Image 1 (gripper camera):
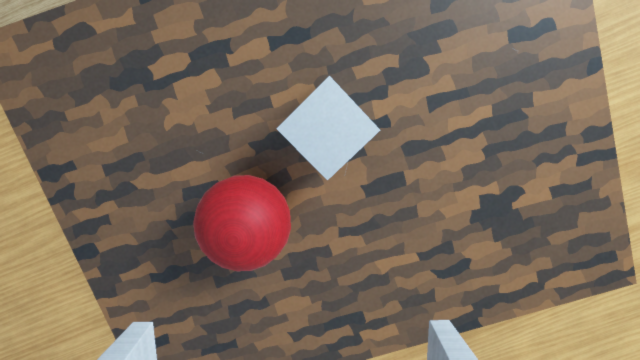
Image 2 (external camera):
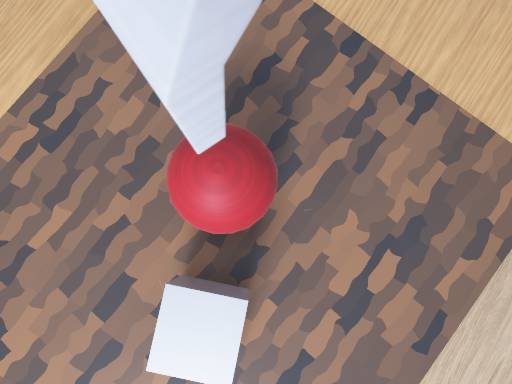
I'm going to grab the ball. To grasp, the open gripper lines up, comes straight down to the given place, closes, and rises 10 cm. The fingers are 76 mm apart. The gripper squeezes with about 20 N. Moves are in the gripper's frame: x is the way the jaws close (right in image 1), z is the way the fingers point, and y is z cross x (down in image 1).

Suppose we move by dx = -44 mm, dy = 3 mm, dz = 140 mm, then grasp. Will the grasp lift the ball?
Yes

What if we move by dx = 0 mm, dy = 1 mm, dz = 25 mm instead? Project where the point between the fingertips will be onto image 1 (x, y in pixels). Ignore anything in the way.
(296, 300)

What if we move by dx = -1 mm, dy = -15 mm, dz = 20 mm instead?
(291, 264)
